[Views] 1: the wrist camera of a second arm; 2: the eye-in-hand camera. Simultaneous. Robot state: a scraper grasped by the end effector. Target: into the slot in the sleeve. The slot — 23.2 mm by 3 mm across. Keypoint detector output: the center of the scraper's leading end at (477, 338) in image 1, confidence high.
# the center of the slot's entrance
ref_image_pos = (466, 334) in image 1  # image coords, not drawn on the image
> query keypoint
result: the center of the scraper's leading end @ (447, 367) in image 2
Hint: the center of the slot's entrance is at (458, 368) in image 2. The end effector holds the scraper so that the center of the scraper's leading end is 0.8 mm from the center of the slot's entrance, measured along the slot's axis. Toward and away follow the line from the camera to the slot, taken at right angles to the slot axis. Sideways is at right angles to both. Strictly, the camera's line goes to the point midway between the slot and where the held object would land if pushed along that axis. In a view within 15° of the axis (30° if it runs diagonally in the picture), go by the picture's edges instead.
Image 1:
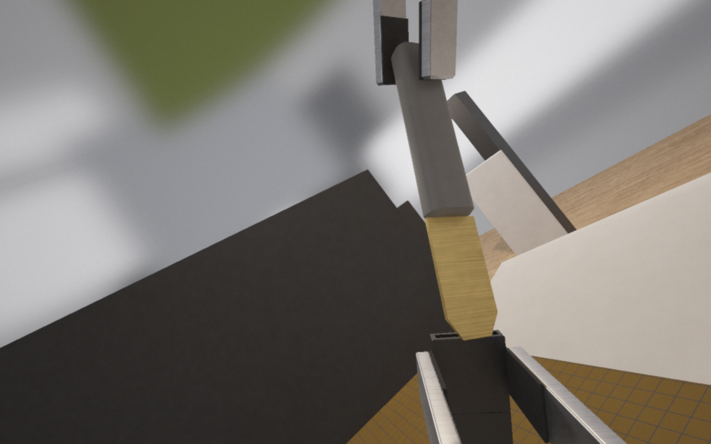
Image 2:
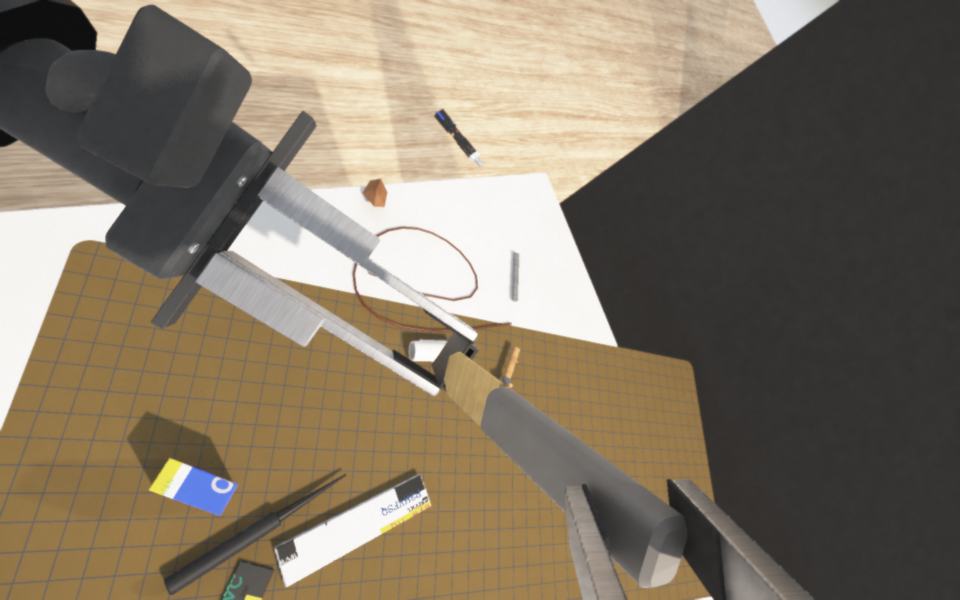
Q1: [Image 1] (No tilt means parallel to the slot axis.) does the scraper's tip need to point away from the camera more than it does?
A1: yes

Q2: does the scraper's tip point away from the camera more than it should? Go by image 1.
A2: no

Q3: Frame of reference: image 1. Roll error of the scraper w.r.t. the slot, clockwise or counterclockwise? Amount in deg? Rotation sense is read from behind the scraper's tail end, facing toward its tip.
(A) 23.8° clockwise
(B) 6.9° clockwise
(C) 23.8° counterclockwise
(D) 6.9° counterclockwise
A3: C

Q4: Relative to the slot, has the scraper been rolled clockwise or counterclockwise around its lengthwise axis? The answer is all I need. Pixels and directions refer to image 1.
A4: Counterclockwise

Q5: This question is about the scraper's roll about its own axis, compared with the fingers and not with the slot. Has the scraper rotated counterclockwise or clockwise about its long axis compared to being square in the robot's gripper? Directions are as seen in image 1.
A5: Clockwise

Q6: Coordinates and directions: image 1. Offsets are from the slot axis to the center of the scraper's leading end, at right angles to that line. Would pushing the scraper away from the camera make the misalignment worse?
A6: No

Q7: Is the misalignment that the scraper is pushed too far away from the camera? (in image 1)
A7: No

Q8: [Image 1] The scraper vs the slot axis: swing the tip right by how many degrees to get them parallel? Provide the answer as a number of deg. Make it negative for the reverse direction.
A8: -8.2
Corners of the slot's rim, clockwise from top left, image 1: (434, 334), (496, 331), (498, 334), (435, 338)
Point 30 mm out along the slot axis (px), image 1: (459, 257)
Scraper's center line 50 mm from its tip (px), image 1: (447, 209)
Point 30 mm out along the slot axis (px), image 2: (468, 385)
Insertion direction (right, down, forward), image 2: [-0.17, -0.09, 0.98]
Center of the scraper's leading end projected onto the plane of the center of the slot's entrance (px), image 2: (447, 367)
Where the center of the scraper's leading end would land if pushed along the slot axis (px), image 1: (477, 340)

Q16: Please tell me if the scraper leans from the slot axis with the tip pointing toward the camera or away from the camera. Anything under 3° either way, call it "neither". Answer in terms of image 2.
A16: Toward
